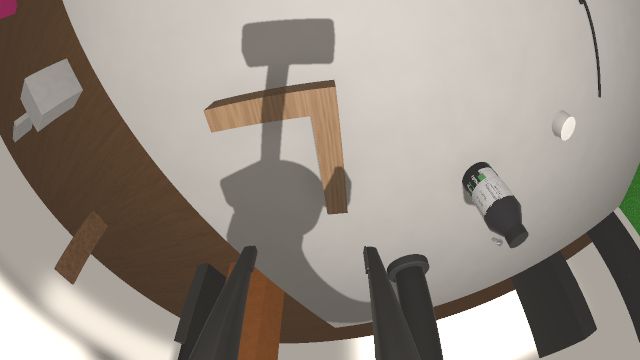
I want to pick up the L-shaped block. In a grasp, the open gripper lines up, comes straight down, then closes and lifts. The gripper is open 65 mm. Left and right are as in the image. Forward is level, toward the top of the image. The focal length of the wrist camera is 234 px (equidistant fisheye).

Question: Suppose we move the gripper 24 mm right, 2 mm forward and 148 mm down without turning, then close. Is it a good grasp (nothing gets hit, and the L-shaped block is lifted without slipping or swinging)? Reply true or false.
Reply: true

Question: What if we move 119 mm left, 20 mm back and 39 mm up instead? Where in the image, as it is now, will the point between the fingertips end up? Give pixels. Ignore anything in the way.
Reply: [142, 293]

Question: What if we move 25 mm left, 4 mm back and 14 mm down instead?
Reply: [272, 235]

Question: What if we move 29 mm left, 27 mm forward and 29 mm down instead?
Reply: [263, 183]

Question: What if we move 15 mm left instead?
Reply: [284, 249]

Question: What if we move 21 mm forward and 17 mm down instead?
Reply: [309, 205]

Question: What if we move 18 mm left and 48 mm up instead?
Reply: [269, 325]

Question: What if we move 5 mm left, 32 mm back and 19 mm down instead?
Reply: [304, 253]

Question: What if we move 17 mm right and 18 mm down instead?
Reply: [336, 227]
